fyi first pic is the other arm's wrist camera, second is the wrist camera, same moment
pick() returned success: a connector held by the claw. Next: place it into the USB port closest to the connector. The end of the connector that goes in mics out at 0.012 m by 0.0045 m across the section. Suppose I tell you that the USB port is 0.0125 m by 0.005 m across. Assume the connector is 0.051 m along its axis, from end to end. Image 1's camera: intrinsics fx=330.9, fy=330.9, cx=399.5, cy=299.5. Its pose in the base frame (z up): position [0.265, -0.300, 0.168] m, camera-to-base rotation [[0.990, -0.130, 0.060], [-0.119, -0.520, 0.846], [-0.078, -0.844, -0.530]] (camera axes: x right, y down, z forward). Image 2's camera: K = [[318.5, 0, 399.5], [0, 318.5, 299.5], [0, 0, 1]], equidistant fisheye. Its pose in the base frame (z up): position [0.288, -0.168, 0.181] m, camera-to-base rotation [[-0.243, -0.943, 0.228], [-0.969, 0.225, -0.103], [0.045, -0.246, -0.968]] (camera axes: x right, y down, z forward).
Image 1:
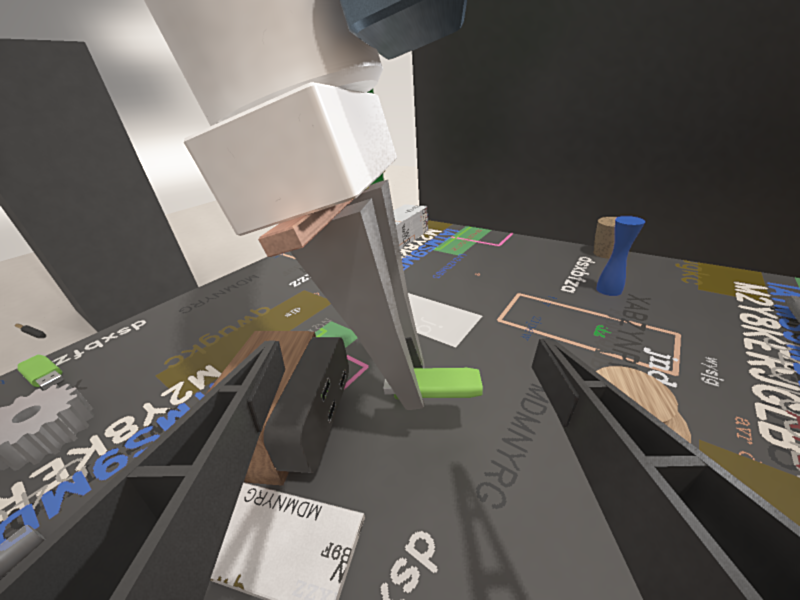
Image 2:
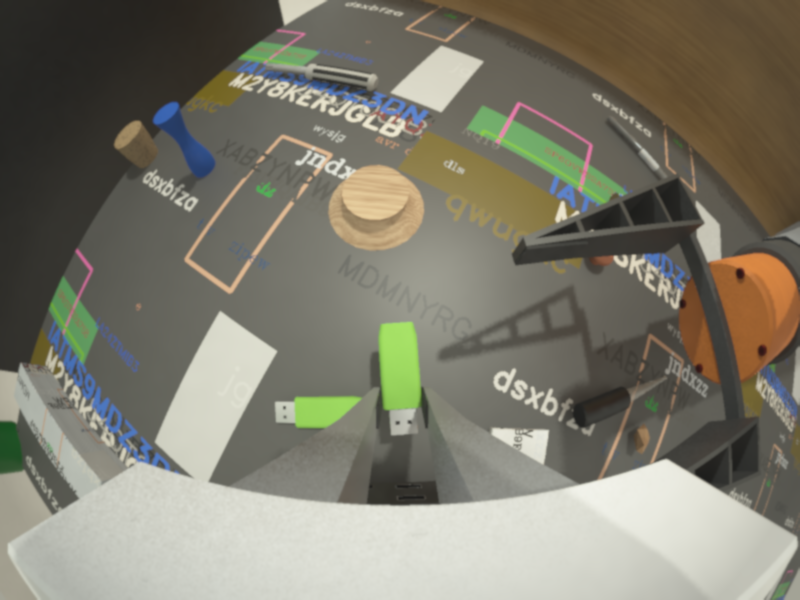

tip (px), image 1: (384, 383)
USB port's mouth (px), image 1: (325, 389)
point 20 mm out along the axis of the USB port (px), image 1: (361, 390)
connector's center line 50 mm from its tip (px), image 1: (478, 382)
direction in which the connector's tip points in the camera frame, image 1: [-1.00, 0.03, 0.09]
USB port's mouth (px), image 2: (411, 497)
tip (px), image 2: (404, 433)
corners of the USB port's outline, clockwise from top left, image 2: (397, 496), (423, 495), (425, 498), (398, 500)
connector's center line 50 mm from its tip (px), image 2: (396, 325)
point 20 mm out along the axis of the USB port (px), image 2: (410, 459)
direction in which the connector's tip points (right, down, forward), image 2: [0.07, 0.97, -0.25]
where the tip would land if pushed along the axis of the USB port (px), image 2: (405, 500)
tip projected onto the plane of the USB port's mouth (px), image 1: (326, 381)

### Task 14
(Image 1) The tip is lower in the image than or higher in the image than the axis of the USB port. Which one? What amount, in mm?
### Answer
higher, 4.3 mm

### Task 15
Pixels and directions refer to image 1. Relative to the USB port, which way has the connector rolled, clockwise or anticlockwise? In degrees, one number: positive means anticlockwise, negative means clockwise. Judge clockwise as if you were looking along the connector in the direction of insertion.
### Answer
-3

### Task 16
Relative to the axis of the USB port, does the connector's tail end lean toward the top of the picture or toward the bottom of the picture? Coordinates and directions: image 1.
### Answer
up

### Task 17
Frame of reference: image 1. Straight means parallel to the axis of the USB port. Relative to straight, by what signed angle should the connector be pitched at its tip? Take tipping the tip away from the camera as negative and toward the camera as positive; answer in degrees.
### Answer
-3°

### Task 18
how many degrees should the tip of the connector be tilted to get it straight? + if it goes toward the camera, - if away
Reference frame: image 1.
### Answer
-3°
